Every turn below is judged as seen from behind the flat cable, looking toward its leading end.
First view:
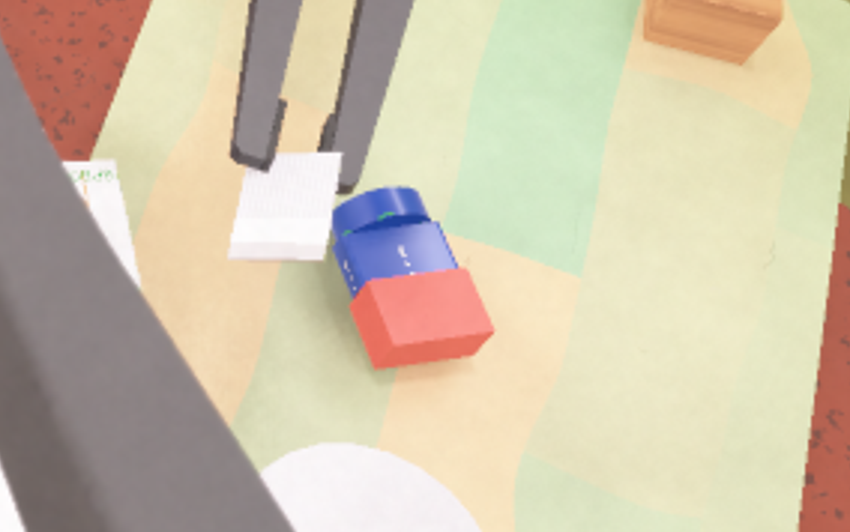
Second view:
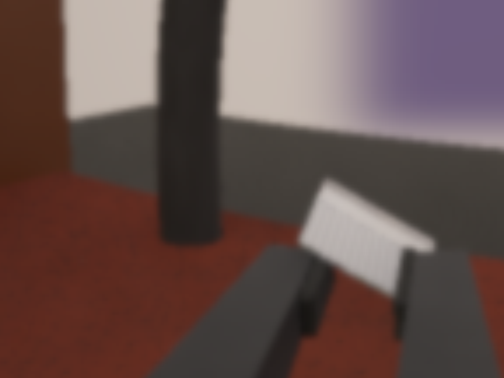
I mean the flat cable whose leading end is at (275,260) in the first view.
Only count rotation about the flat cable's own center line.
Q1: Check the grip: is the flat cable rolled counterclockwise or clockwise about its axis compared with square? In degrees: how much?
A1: 32° clockwise

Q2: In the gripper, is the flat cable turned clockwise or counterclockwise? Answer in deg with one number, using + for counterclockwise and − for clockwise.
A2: -32
